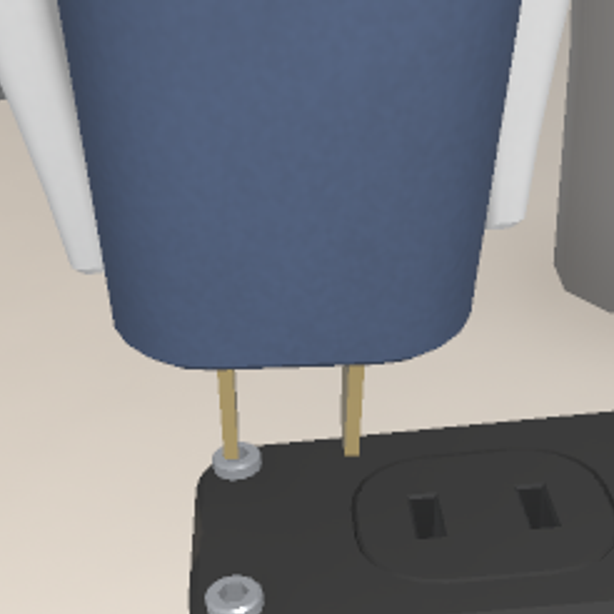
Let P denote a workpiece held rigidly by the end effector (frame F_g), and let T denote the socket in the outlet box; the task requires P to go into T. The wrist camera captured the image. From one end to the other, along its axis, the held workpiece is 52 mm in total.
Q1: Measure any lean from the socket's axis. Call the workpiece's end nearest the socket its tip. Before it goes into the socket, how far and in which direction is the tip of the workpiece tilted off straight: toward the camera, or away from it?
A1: 8° away from the camera
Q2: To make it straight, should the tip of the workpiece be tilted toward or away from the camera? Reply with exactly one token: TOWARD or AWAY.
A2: TOWARD
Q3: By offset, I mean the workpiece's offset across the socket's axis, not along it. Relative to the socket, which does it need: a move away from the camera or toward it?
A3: away
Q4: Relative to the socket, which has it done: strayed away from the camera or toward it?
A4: toward
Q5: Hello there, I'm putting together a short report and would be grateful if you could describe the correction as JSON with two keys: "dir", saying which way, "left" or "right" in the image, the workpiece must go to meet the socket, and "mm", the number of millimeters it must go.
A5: {"dir": "right", "mm": 21.0}
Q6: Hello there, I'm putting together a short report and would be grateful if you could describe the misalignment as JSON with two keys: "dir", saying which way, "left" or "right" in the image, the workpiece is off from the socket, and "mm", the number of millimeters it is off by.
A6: {"dir": "left", "mm": 21.0}
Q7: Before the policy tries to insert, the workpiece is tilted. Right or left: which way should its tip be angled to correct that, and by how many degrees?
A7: Right, 5 degrees
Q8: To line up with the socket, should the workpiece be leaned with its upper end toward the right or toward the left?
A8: Its upper end should be leaned toward the left.
